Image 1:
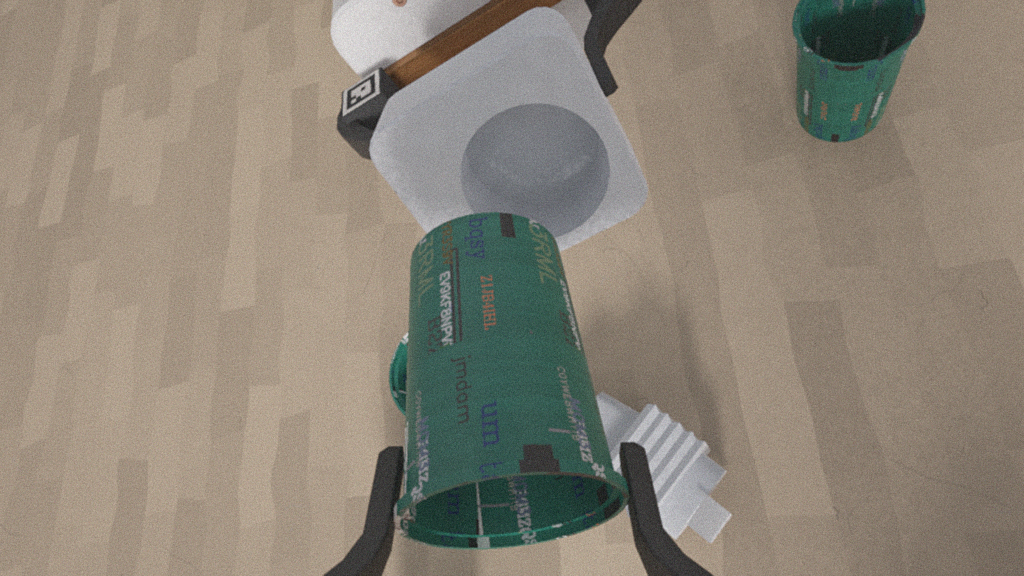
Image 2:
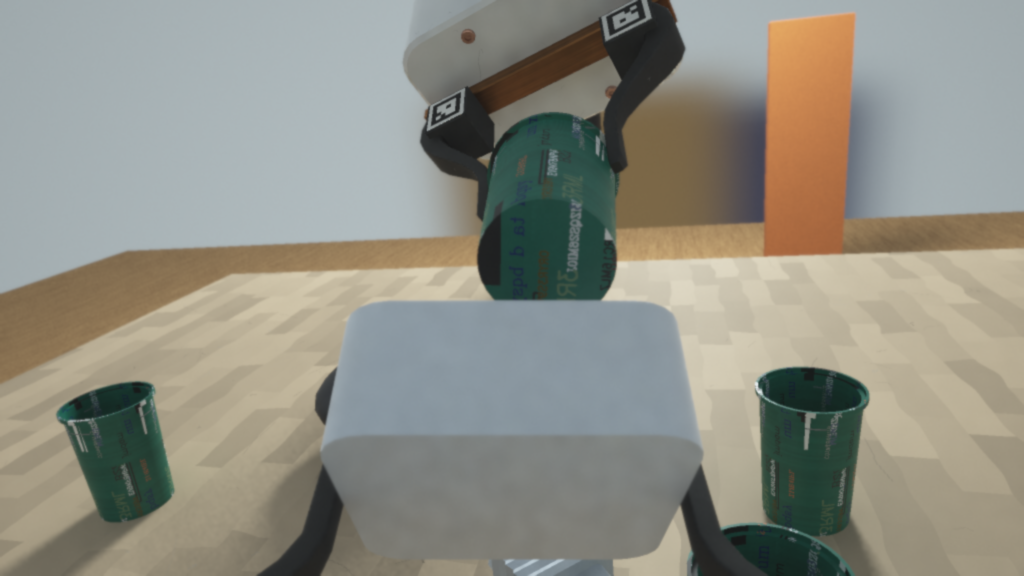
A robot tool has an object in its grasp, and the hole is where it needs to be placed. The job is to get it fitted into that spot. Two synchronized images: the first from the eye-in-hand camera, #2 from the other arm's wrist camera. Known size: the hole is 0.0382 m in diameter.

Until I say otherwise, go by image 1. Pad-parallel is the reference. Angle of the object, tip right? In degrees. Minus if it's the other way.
-5

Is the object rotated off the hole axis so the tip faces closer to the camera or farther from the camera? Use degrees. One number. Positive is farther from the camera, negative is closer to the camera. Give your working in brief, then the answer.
Tip at [485, 263]
50 mm back along its center line: [510, 488]
If it were straight, that would be at [479, 437]
The difference has a component of 66.5 px farther from the camera
At about 4.06 px/mm, that's 66.5 / 4.06 = 16.4 mm
Its tail end leans asin(16.4 / 50) = 19° that way, so its tip points closer to the camera
Answer: -19

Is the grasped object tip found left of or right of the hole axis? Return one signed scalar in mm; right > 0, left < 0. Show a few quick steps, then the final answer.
Tip at [485, 263], hole at [535, 176]
Gap along the axis ≈ 33.3 mm
Pushed straight in, it lands at [488, 193]
Its miss has a component of 47.4 px left
Scale that way ≈ 3.89 px/mm
Offset = 47.4 / 3.89 = 12.2 mm
Answer: -12.2

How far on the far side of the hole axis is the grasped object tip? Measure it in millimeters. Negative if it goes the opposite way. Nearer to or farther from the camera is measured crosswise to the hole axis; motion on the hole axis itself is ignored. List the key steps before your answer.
Image 1: tip at [485, 263], hole at [535, 176]
Image 2: tip at [546, 263], hole at [487, 393]
Let g be the gap along the axis, d the offset away from image 1's camera, and s the offset to the right in image 1
s ≈ -12.2 mm
In image 1 it looks 17.4 mm out along the axis: 0.43 g + 0.9 d + 0.08 s = 17.4
In image 2 it looks 29.9 mm out along the axis: 0.86 g - 0.44 d - 0.27 s = 29.9
Solving: g = 33.3 mm, d = 4.5 mm
Answer: 4.5

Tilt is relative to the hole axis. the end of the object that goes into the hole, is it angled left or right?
left
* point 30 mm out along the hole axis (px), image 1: [540, 236]
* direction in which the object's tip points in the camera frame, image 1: [-0.11, -0.80, 0.58]
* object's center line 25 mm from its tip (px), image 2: [549, 218]
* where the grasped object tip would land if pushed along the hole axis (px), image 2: [551, 387]
